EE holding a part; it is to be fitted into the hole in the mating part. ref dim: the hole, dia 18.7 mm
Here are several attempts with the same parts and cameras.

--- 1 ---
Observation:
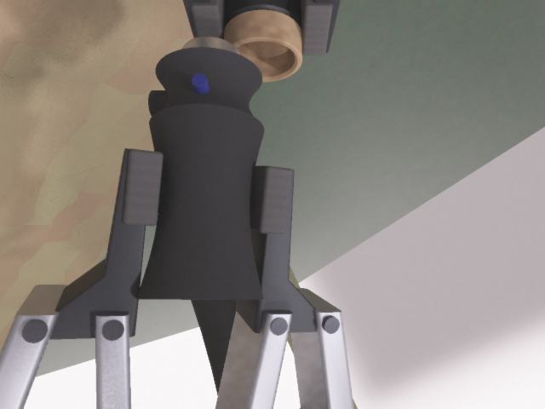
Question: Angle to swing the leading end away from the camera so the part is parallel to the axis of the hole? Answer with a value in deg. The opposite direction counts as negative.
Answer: 0
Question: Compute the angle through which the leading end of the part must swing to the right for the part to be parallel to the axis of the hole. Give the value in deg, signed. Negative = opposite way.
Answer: 0
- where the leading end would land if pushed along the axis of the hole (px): [210, 53]
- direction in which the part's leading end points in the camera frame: [0.00, -0.97, 0.23]

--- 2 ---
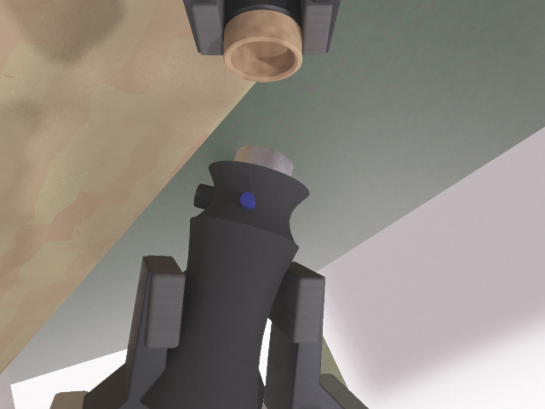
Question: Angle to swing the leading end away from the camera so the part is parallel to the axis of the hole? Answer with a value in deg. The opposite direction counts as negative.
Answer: -1
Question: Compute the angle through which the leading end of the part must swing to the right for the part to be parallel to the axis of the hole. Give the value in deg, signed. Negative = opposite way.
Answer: -14
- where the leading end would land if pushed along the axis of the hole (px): [265, 69]
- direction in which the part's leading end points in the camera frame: [0.24, -0.94, 0.24]

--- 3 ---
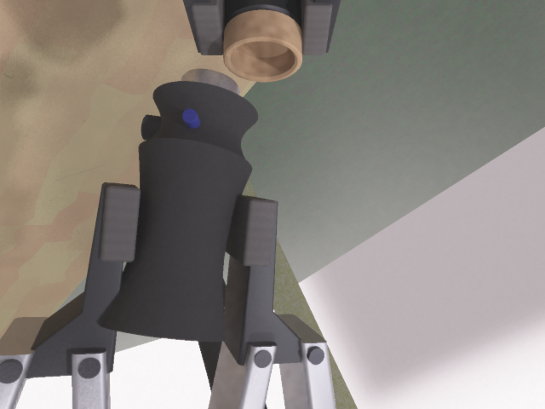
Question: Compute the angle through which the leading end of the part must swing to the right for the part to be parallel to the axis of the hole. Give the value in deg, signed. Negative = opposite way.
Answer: -8
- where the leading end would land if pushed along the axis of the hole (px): [211, 57]
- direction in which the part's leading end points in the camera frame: [0.14, -0.96, 0.23]

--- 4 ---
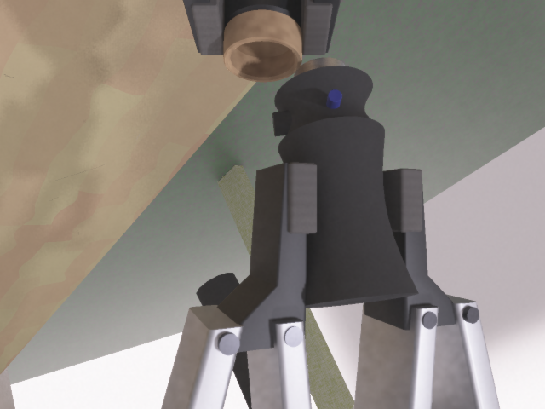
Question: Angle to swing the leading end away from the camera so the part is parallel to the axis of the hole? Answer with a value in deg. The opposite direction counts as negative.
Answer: -3
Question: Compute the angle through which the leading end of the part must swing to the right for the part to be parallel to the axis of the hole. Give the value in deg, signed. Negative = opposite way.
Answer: 6
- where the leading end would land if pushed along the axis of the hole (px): [319, 70]
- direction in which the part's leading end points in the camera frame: [-0.11, -0.95, 0.29]

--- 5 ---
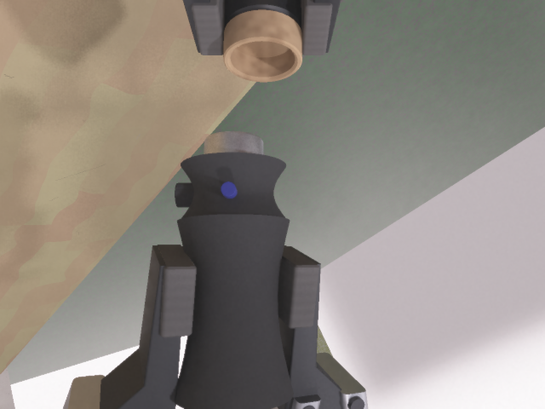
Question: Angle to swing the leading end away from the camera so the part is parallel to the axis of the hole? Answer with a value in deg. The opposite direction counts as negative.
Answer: 4
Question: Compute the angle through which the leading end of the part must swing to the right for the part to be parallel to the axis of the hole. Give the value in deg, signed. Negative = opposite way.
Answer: 1
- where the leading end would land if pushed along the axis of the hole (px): [235, 64]
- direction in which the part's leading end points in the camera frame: [-0.02, -0.99, 0.16]

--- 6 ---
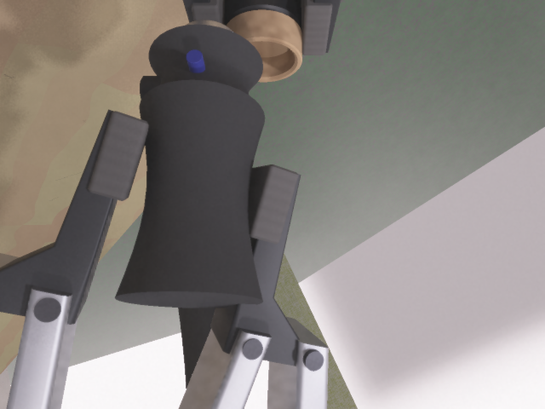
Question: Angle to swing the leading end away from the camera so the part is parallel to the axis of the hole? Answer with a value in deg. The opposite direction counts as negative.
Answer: -6
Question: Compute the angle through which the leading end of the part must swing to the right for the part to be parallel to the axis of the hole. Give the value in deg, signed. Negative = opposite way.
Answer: -1
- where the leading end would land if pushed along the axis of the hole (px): [208, 38]
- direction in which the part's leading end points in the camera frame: [0.00, -0.94, 0.33]

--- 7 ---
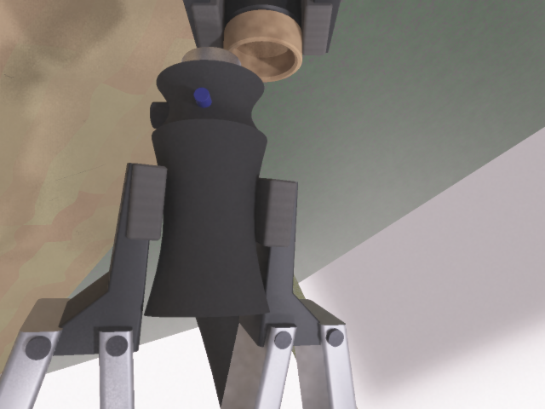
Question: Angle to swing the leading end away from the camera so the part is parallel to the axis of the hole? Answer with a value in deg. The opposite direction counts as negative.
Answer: 2
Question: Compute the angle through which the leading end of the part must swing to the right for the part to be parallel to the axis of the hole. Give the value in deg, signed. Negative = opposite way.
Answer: 1
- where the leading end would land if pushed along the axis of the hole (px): [212, 51]
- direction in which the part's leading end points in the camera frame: [-0.02, -0.98, 0.20]

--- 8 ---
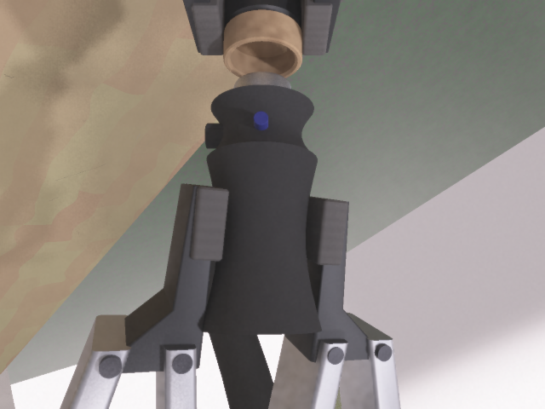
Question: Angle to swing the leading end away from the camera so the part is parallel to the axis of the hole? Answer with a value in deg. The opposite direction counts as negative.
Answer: 0
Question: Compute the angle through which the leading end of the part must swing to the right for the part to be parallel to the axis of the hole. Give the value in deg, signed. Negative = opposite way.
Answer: 0
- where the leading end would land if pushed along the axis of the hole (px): [262, 62]
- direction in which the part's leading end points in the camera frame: [0.00, -0.97, 0.23]
